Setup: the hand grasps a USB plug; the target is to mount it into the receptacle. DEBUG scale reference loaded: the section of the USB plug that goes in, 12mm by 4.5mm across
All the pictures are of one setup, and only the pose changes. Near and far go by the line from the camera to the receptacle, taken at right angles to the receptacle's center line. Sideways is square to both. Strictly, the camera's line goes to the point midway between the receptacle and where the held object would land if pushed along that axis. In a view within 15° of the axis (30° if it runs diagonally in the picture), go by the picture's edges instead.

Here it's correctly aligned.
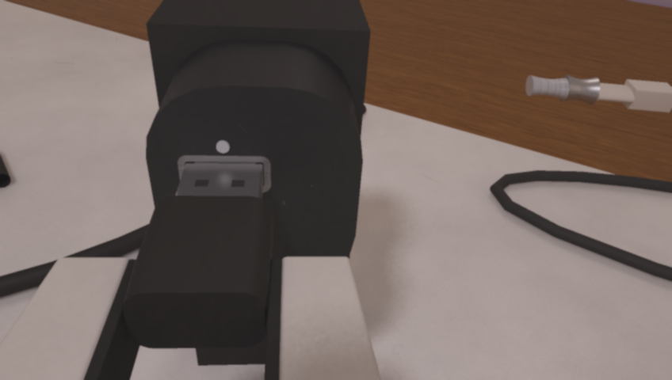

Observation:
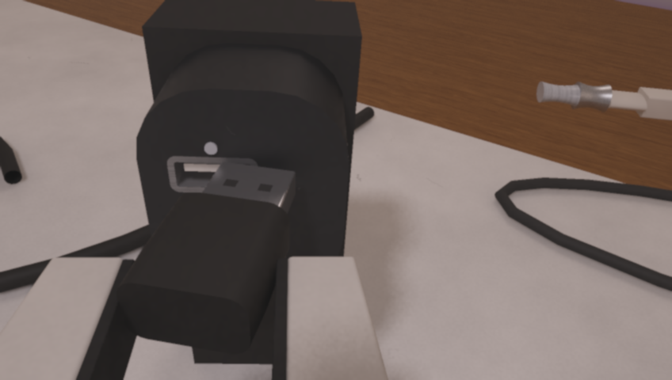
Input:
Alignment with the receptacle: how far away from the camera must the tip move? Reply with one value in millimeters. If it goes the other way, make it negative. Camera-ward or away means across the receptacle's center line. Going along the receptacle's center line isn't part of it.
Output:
2.7
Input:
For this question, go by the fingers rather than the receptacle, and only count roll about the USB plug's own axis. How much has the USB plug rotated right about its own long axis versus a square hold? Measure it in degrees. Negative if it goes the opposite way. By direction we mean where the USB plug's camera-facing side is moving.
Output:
0
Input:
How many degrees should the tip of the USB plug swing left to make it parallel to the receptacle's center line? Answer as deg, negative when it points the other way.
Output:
11
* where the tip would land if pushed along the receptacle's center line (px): [260, 171]
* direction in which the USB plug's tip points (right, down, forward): [0.16, -0.55, 0.82]
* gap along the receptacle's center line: 1.7 mm

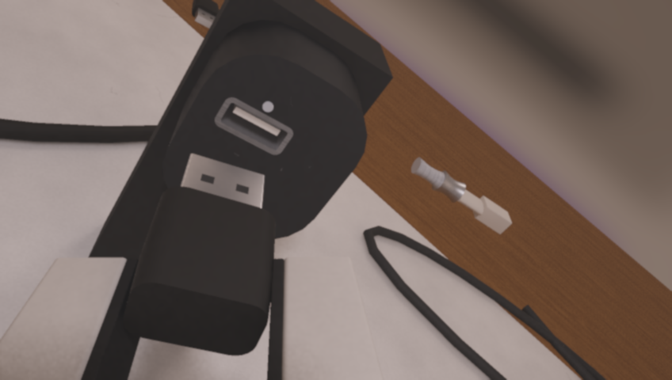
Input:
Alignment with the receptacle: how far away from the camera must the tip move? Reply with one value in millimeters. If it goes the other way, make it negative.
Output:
0.9
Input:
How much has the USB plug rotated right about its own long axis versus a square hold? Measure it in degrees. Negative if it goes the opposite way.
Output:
20
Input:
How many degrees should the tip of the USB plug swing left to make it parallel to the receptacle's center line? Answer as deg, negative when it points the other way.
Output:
0
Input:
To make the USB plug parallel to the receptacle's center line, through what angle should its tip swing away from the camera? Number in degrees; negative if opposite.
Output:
0
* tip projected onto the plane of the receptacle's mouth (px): [236, 119]
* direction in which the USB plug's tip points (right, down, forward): [-0.06, -0.57, 0.82]
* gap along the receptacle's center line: 19.1 mm

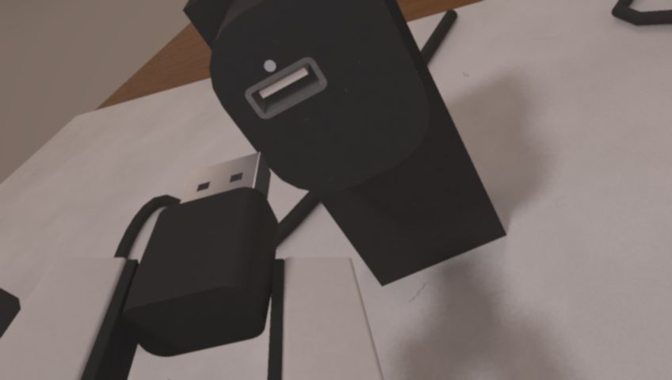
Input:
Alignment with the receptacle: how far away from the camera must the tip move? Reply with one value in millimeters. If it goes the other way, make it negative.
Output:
-7.4
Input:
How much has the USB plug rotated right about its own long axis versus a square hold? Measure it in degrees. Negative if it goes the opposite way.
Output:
-21
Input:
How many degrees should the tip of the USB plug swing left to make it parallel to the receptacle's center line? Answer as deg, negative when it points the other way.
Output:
1
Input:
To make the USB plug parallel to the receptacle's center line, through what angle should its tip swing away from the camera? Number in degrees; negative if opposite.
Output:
1
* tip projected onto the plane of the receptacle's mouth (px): [242, 118]
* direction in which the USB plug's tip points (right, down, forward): [-0.02, -0.60, 0.80]
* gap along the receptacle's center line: 18.1 mm

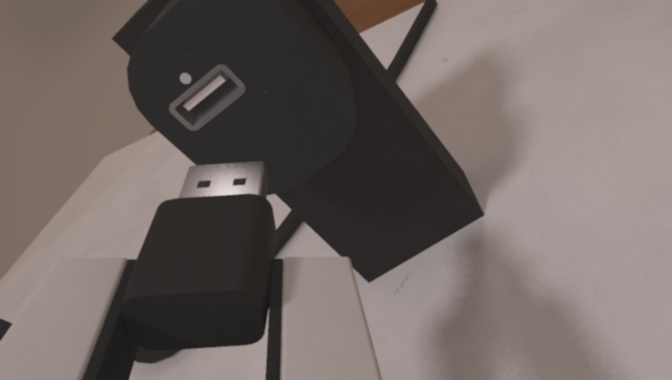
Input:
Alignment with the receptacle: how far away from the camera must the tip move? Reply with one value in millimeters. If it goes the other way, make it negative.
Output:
-2.2
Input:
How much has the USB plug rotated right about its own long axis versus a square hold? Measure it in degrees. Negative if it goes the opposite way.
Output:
-6
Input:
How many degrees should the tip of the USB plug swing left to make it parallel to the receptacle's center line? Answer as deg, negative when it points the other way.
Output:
1
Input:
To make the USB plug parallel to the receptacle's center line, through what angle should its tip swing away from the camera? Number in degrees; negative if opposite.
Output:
1
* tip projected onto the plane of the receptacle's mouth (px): [240, 120]
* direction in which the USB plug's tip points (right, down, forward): [-0.03, -0.58, 0.82]
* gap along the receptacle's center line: 19.2 mm

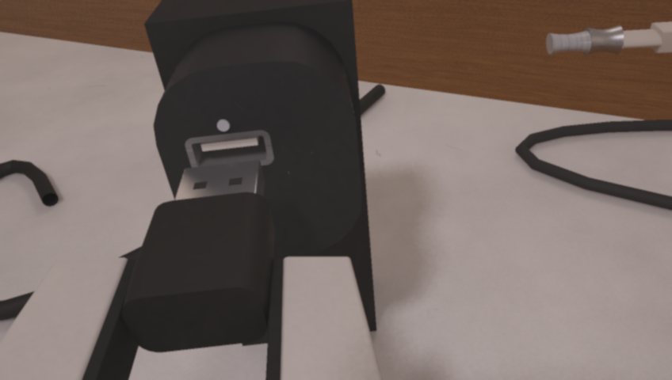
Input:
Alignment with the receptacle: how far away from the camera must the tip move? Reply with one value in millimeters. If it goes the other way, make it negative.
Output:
0.1
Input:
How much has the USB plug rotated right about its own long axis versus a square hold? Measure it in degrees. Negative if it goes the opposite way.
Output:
-8
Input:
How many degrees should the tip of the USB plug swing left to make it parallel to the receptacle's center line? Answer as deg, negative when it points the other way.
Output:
0
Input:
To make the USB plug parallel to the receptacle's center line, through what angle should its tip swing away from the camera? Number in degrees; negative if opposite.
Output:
0
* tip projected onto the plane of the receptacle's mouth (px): [230, 150]
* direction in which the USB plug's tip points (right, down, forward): [-0.06, -0.57, 0.82]
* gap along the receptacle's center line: 7.5 mm

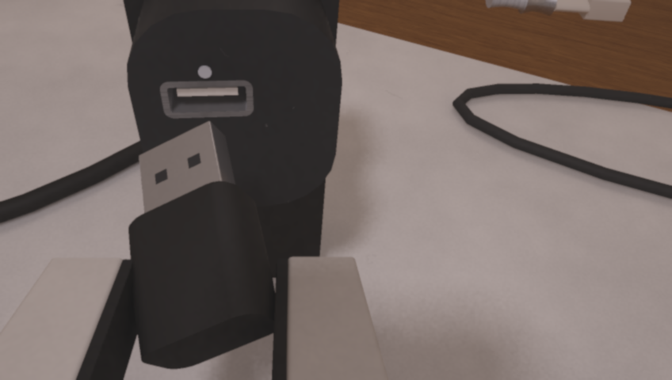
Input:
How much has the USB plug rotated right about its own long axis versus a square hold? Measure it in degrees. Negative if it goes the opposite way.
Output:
-25
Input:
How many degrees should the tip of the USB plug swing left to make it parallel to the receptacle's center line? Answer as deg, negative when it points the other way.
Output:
-10
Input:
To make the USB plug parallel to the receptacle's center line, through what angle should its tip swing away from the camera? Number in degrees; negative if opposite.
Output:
11
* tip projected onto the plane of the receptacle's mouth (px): [186, 101]
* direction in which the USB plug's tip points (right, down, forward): [-0.27, -0.81, 0.52]
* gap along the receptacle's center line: 11.4 mm

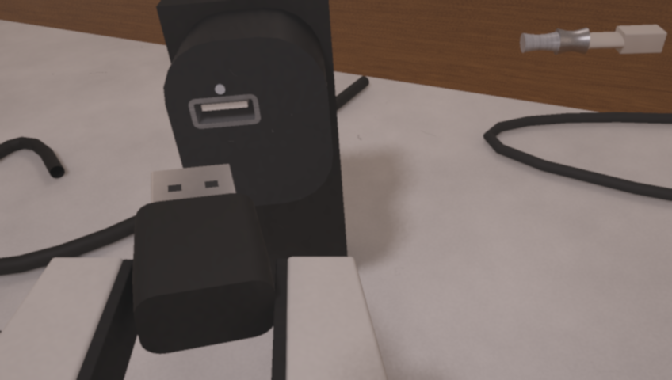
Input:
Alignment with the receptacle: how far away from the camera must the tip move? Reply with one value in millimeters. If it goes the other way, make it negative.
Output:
2.9
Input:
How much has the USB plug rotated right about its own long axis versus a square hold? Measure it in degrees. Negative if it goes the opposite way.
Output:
0
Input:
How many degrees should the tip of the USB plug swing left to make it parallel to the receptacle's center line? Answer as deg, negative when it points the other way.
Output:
-11
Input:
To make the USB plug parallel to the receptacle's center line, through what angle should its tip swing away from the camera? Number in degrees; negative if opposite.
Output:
-5
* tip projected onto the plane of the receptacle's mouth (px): [216, 96]
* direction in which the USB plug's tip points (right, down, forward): [-0.28, -0.54, 0.80]
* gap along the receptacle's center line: 30.9 mm
